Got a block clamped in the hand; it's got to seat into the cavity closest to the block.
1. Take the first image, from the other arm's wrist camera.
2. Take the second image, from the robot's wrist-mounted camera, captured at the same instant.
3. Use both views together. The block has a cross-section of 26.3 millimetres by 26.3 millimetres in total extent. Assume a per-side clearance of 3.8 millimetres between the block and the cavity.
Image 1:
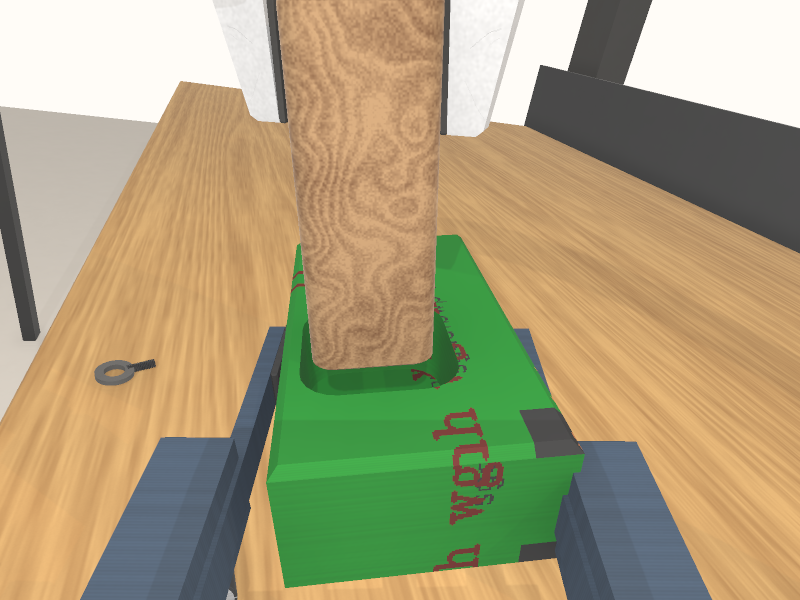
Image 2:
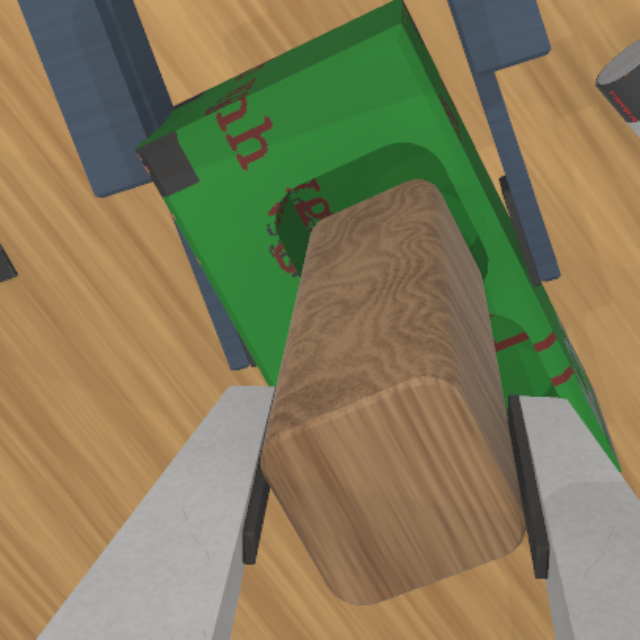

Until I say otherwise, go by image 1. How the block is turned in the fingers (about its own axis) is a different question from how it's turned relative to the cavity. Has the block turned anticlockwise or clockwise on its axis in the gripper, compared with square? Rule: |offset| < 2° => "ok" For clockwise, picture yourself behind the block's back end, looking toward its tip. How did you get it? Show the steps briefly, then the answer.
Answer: Across its tip, its midline runs from (316, 338) to (423, 331)
Square in the fingers, that would run from (322, 325) to (421, 345)
So it's rolled about 27° anticlockwise
Answer: Anticlockwise
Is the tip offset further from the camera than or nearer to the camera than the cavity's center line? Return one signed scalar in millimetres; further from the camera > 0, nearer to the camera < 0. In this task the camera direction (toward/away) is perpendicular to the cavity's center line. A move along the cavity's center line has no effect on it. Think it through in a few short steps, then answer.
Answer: Image 1: tip at (370, 335), cavity at (376, 344)
Image 2: tip at (396, 258), cavity at (381, 243)
Let g be the gap along the axis, d the offset away from image 1's camera, and s the offset to the right in image 1
s ≈ -1.4 mm
In image 1 it looks 2.2 mm out along the axis: 0.83 g + 0.56 d = 2.2
In image 2 it looks 2.6 mm out along the axis: 0.4 g + 0.83 d + 0.39 s = 2.6
Solving: g = 0.1 mm, d = 3.7 mm
Answer: 3.7
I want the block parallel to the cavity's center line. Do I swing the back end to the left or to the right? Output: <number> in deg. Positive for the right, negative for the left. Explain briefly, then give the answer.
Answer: Tip at (370, 335)
50 mm back along its center line: (362, 110)
If it were straight, that would be at (362, 110)
The difference has a component of 0.2 px to the left
At about 5.36 px/mm, that's 0.2 / 5.36 = 0.0 mm
Its back end leans asin(0.0 / 50) = 0° that way
Answer: 0
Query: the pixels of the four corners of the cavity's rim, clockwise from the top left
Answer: (304, 311), (436, 303), (466, 385), (297, 398)
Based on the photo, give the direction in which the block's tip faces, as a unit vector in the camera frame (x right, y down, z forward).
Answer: [0.00, 0.87, 0.49]
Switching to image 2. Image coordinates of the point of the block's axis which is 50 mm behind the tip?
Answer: (394, 411)
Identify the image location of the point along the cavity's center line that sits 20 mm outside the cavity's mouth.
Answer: (379, 292)
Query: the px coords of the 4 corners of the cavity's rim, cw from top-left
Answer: (259, 202), (424, 127), (503, 284), (341, 352)
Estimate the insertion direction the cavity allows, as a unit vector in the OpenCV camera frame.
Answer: [0.07, -0.24, 0.97]
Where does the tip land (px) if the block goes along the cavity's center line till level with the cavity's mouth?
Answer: (396, 258)
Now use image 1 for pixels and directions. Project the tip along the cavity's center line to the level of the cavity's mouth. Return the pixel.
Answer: (370, 335)
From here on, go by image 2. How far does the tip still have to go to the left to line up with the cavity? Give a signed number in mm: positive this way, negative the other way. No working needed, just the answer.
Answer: 2.8
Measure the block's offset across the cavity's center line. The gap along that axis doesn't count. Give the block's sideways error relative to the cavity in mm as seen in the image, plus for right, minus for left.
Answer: +2.8 mm
